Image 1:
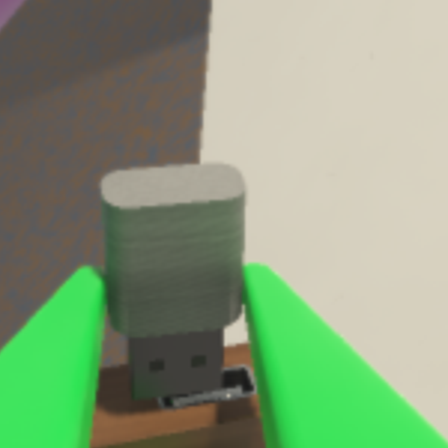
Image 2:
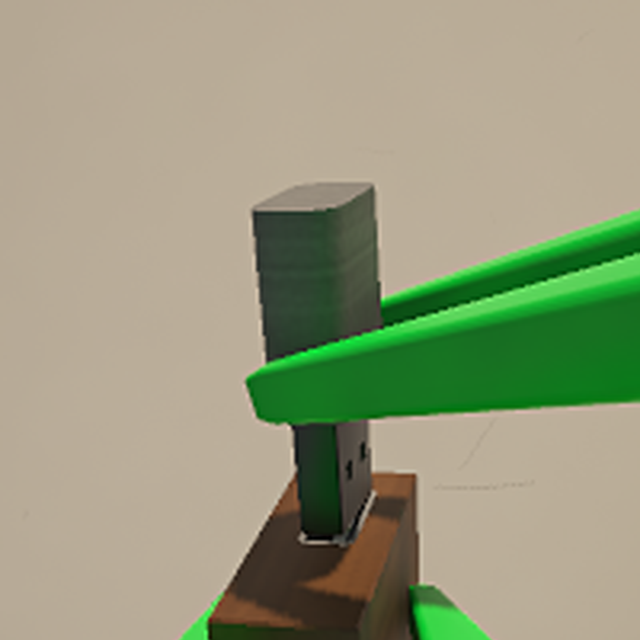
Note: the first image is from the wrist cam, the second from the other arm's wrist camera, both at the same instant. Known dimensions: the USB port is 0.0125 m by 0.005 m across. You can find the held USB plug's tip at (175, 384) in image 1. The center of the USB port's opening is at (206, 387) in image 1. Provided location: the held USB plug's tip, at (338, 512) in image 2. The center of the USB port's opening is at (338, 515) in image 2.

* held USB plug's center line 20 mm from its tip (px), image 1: (174, 261)
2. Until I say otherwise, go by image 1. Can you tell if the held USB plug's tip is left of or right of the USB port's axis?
left
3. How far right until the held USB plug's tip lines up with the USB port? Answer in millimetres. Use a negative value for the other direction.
4.1
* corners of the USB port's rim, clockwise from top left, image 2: (328, 490), (371, 492), (349, 543), (303, 540)
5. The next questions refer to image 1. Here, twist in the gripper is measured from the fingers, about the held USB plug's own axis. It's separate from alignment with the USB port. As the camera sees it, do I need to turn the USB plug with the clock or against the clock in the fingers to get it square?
with
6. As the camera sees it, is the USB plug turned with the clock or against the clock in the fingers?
against
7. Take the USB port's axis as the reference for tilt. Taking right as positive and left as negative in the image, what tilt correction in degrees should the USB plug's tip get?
2°
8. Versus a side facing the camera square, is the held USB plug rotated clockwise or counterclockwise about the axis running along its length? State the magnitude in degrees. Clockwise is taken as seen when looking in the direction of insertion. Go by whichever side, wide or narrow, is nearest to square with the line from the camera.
8° counterclockwise
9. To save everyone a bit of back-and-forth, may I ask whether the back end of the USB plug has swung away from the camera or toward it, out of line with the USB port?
Away
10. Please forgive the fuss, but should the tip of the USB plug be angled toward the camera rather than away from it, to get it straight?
No
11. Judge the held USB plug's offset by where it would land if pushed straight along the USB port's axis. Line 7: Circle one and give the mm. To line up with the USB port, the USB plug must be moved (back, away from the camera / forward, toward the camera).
Back, away from the camera, 1.9 mm
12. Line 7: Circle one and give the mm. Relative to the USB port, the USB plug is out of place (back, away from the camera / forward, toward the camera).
Forward, toward the camera, 1.9 mm
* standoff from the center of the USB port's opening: 2.6 mm
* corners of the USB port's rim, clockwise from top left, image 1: (157, 383), (245, 367), (255, 391), (165, 408)
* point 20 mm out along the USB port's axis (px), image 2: (328, 332)
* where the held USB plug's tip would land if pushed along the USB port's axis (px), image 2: (339, 534)
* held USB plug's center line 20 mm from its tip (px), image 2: (324, 317)
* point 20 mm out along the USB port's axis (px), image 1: (202, 270)
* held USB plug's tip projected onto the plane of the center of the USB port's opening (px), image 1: (176, 398)
